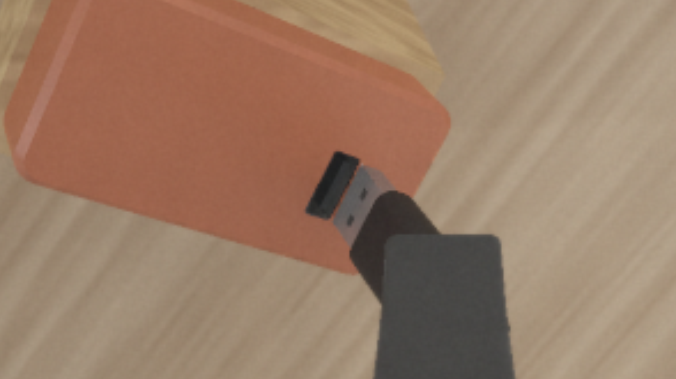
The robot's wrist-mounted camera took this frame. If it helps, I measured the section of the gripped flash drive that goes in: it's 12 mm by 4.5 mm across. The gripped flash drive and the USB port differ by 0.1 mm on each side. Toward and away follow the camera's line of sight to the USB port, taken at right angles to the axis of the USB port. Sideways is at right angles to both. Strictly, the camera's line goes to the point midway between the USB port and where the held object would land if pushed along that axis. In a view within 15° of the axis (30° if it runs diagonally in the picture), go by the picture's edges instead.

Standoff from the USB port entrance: 1 mm
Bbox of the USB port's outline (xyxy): [305, 151, 359, 219]
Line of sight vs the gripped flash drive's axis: 34°
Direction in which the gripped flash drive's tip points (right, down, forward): [-0.42, -0.52, 0.75]
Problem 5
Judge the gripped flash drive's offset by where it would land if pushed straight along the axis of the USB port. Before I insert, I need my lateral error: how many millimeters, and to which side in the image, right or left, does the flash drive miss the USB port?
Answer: 2 mm, right
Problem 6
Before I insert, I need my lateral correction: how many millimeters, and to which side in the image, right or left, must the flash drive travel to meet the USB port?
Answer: 2 mm, left
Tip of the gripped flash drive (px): (356, 196)
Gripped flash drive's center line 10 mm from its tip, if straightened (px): (376, 223)
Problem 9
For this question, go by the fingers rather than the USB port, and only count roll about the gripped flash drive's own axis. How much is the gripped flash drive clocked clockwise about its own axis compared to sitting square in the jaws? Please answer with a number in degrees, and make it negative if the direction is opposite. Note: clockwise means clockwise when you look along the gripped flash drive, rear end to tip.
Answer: 30
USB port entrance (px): (332, 186)
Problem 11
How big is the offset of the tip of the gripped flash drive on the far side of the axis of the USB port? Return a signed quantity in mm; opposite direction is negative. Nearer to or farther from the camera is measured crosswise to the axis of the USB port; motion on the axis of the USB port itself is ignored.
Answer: 4
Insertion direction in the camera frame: [-0.42, -0.52, 0.75]
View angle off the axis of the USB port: 33°
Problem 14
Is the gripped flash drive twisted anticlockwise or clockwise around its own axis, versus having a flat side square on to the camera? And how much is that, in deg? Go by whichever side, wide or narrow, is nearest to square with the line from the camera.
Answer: 31° anticlockwise
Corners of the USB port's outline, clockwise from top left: (336, 151), (359, 160), (328, 219), (305, 211)
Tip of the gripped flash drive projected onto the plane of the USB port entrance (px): (355, 194)
